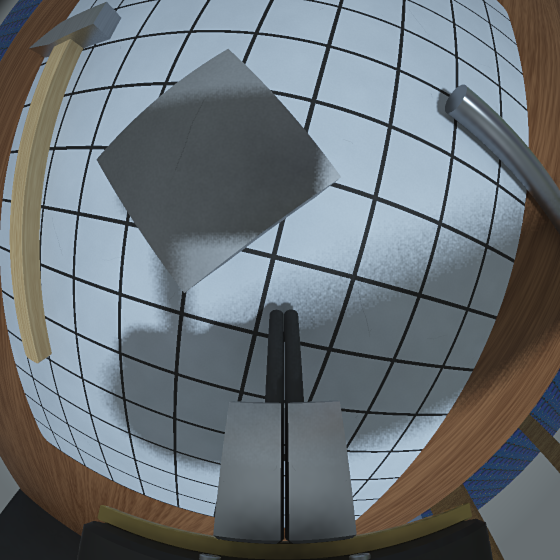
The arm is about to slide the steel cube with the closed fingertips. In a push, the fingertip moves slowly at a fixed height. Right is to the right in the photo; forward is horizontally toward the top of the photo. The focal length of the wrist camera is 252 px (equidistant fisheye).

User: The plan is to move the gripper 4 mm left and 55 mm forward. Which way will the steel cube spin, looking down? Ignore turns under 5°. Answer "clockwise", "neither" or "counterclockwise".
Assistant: counterclockwise

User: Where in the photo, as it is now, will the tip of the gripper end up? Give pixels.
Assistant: (274, 205)

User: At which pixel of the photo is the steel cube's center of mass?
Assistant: (222, 175)
